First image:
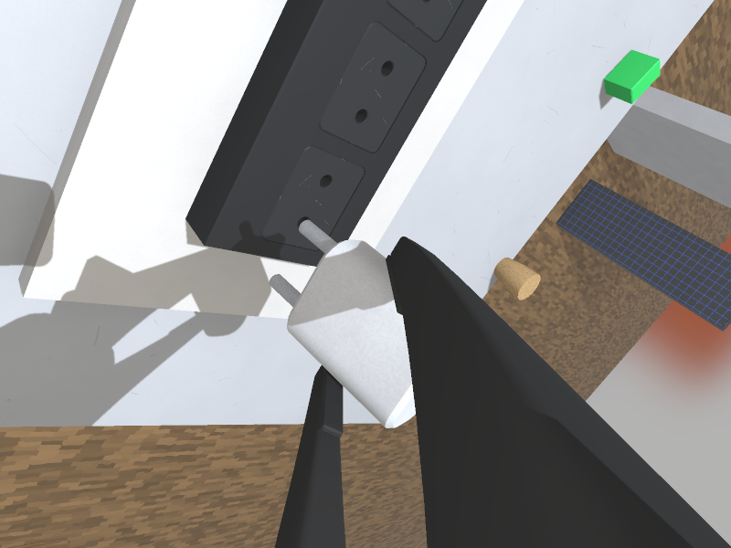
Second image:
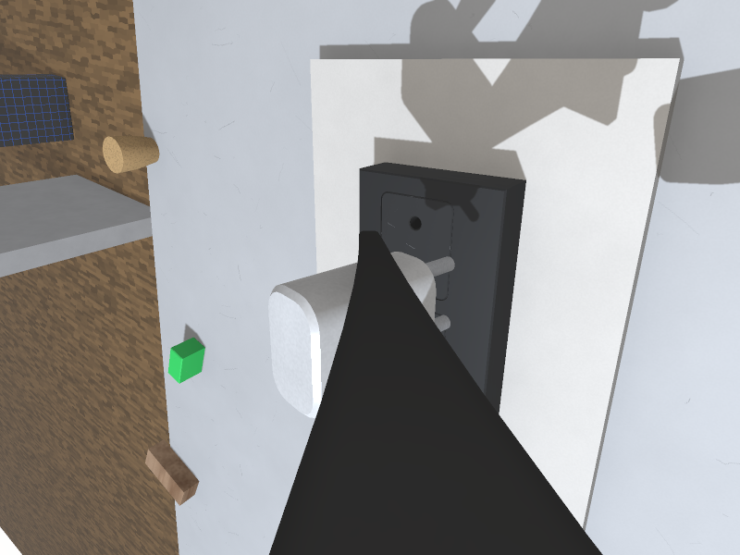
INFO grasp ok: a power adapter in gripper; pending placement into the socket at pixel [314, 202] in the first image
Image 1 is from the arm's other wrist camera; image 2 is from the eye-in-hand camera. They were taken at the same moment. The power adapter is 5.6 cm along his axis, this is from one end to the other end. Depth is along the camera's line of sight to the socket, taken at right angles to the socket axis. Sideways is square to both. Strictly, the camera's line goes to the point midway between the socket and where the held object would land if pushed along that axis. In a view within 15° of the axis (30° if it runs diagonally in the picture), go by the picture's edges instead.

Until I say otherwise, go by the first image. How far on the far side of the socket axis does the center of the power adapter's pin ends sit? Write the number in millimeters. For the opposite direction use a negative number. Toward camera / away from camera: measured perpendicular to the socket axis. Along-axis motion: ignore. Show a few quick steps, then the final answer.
The first image: tip at (288, 252), socket at (314, 202)
The second image: tip at (448, 292), socket at (414, 246)
Let g be the gap along the axis, d the offset away from the first image's camera, and s the offset to the right in the first image
s ≈ -18.0 mm
In the first image it looks 4.4 mm out along the axis: 0.69 g + 0.72 d + 0.05 s = 4.4
In the second image it looks 17.2 mm across the axis (down is positive): -0.84 d + 0.54 s = 17.2
Solving: g = 41.1 mm, d = -32.0 mm
Answer: -32.0
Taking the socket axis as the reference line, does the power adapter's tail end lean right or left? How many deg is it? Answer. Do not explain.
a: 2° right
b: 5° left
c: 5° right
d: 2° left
c
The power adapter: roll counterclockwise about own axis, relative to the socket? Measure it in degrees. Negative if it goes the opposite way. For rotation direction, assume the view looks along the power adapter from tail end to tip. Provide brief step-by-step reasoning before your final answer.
Across its tip, its midline runs from (270, 284) to (307, 219)
Matched to the socket, that would run from (270, 284) to (307, 219)
So it's rolled about 0°
Answer: 0
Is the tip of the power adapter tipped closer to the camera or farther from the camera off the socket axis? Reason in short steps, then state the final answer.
Tip at (288, 252)
30 mm back along its center line: (360, 316)
If it were straight, that would be at (344, 315)
The difference has a component of 14.4 px farther from the camera
At about 2.18 px/mm, that's 14.4 / 2.18 = 6.6 mm
Its tail end leans asin(6.6 / 30) = 13° that way, so its tip points closer to the camera
Answer: Closer
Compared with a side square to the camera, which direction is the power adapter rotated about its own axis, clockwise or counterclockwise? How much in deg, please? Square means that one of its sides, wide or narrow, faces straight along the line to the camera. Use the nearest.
Counterclockwise, 24°
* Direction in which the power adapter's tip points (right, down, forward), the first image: [-0.70, -0.57, 0.42]
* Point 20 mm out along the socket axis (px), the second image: (386, 260)
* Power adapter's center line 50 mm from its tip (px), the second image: (310, 346)
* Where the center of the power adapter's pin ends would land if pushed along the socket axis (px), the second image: (501, 255)
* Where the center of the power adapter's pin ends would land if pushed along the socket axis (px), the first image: (231, 187)
